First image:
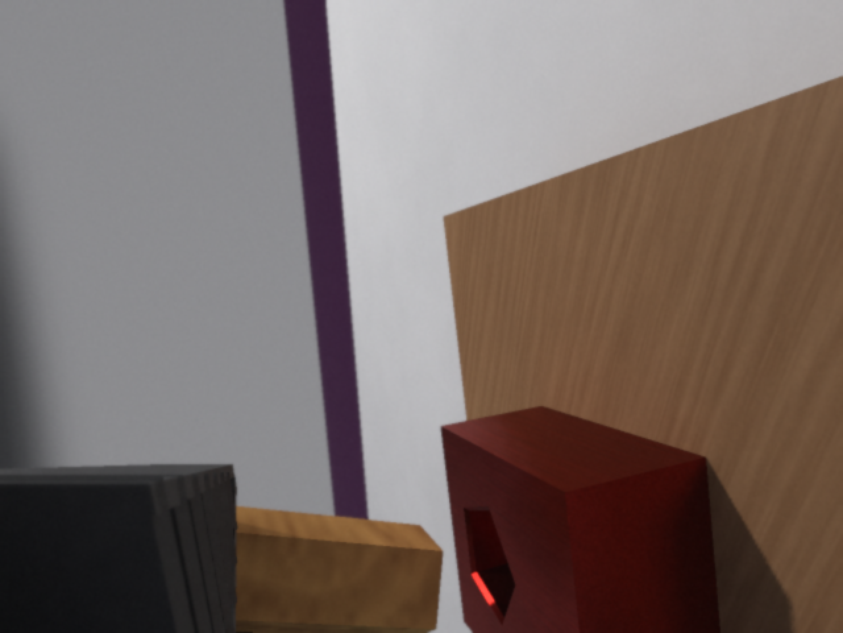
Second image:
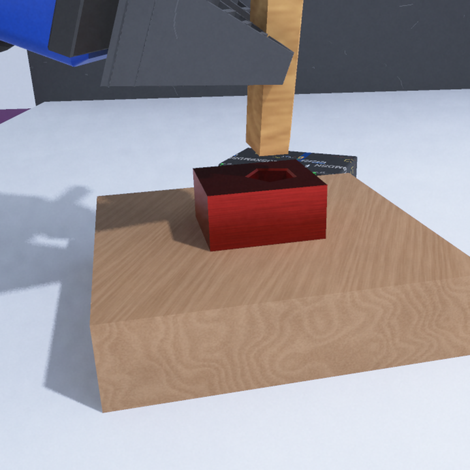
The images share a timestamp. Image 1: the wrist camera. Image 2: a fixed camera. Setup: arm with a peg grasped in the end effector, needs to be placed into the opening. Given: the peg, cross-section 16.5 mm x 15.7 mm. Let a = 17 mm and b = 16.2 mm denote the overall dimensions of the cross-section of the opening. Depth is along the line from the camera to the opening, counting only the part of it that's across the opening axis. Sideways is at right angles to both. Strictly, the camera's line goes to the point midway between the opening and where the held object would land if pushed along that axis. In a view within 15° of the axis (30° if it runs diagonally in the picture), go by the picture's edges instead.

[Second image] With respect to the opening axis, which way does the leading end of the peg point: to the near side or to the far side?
far side
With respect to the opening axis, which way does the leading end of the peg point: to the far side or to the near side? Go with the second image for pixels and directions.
far side
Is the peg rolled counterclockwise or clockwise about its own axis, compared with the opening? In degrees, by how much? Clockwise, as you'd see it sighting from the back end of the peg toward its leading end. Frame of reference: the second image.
clockwise, 20°
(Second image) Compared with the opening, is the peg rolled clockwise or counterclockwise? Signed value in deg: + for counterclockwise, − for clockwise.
-20
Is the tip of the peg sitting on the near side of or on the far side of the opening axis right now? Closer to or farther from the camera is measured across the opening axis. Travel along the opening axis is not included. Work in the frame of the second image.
far side
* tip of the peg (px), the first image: (421, 583)
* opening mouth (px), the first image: (487, 558)
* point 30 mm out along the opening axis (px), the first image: (291, 612)
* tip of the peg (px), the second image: (269, 144)
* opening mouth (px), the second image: (271, 174)
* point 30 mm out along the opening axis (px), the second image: (270, 90)
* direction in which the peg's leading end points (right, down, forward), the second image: [-0.02, 0.75, 0.66]
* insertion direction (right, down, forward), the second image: [0.03, 0.93, 0.38]
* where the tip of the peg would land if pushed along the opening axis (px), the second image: (269, 173)
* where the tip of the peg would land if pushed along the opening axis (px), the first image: (488, 564)
